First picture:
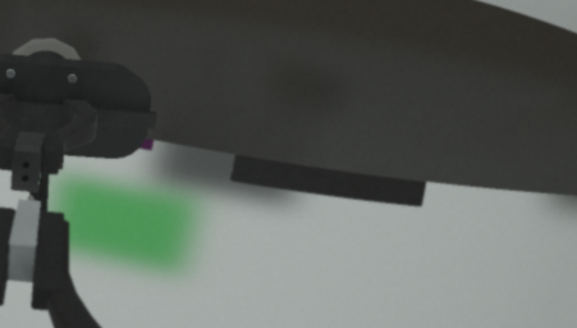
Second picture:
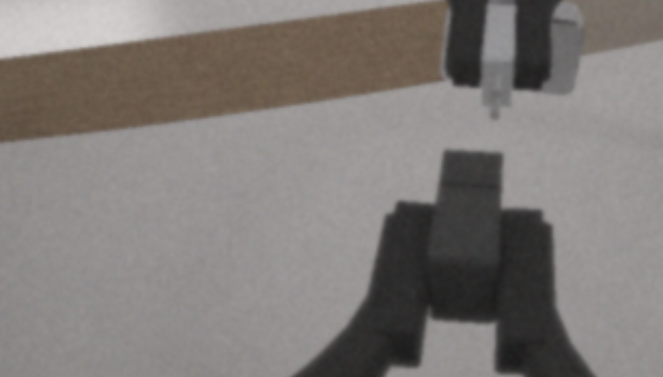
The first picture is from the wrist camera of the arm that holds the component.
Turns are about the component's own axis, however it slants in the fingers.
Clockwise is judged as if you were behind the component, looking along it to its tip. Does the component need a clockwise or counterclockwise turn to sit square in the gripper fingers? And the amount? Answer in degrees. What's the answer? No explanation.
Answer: 0°
